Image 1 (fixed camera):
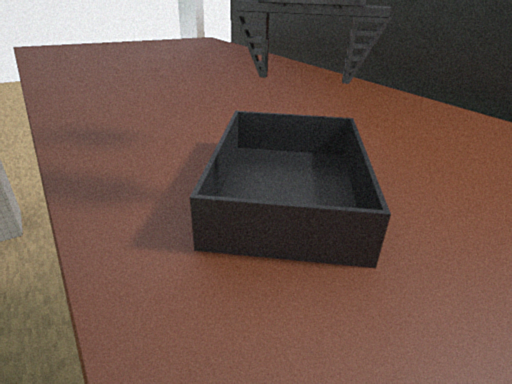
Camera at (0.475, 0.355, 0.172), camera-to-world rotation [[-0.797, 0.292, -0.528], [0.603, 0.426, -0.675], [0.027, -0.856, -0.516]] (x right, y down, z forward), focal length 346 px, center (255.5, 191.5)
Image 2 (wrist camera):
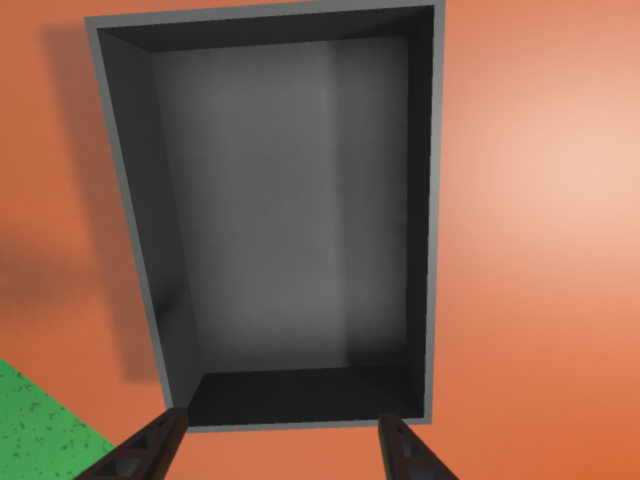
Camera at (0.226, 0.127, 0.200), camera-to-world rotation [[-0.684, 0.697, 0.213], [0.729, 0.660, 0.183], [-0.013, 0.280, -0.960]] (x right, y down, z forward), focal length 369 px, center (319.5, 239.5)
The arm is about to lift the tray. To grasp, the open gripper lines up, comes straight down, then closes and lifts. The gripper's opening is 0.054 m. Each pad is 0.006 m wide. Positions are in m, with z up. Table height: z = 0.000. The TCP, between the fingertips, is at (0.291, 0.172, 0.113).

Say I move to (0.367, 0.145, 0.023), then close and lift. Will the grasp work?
Yes
